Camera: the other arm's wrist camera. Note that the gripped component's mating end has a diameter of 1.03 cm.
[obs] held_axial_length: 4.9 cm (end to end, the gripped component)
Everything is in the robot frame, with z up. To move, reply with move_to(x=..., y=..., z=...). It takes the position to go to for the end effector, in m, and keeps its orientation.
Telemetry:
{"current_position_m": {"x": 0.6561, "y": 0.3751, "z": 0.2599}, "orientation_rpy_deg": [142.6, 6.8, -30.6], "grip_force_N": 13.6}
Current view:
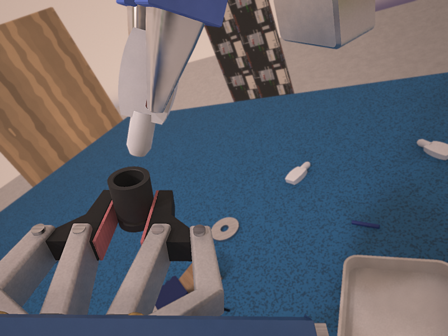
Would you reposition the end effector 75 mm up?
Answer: move_to(x=0.6561, y=0.3751, z=0.3349)
